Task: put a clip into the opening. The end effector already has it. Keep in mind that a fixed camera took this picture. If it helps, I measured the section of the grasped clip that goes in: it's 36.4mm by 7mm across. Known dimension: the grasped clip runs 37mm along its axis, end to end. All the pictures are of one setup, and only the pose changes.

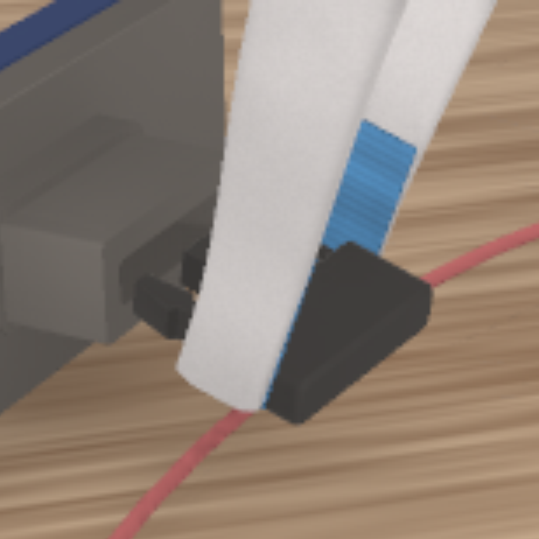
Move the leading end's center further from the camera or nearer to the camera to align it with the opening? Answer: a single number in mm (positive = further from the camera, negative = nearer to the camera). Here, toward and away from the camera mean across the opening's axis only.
7.4
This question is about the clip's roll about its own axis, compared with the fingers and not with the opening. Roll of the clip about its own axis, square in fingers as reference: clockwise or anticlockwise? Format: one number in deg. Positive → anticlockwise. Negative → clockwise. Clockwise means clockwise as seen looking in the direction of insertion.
3.8

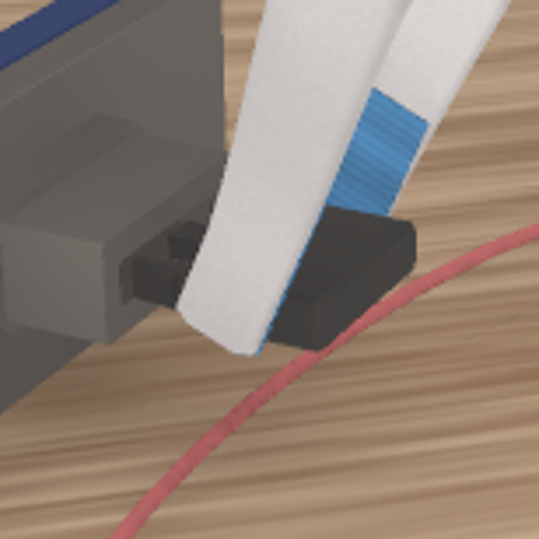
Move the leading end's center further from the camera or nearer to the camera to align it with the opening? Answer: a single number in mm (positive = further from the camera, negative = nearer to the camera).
0.4
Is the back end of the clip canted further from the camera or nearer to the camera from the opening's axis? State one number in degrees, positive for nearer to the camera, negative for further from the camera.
-0.2
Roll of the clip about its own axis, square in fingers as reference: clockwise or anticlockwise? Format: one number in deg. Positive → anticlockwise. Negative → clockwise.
0.0

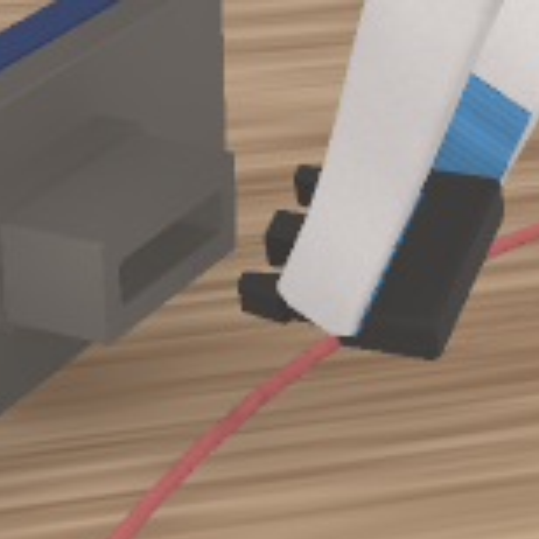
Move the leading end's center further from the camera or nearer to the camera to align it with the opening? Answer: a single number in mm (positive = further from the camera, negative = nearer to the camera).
-10.8
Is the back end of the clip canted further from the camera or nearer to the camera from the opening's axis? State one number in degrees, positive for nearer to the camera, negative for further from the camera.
-4.7
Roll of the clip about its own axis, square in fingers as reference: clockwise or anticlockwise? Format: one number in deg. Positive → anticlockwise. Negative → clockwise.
18.7

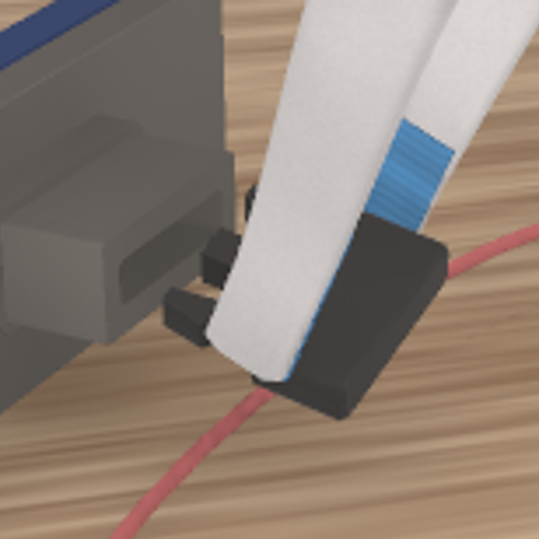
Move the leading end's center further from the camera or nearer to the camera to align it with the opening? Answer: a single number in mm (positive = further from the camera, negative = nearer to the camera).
-0.5
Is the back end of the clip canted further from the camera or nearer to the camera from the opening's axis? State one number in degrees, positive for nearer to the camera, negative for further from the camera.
-4.8
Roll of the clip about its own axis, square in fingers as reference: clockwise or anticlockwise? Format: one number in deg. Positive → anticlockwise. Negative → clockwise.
18.8

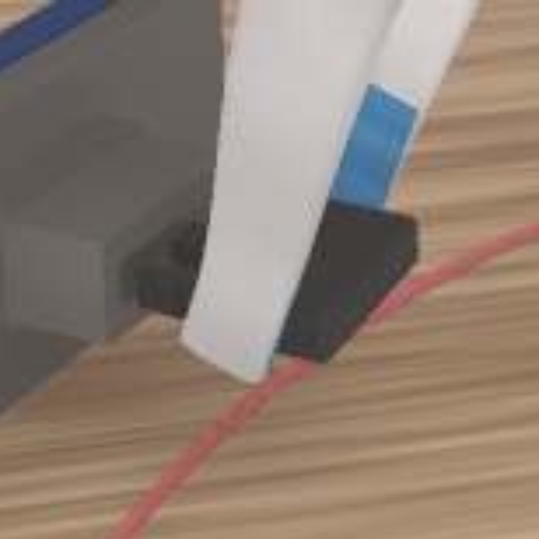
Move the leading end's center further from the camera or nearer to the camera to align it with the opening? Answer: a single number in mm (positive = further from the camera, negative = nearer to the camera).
0.5
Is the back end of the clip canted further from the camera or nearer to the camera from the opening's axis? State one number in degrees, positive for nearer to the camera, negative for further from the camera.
-1.0
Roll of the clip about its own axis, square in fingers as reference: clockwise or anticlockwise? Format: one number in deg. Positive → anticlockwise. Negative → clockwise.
-7.5
